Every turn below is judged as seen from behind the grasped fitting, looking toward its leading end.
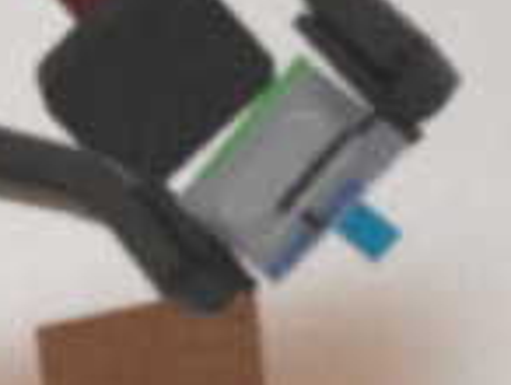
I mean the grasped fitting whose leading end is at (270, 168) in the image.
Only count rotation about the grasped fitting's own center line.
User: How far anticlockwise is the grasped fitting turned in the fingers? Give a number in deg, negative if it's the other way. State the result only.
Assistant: -6
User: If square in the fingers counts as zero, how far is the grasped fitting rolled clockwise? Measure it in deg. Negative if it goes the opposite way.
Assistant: +6
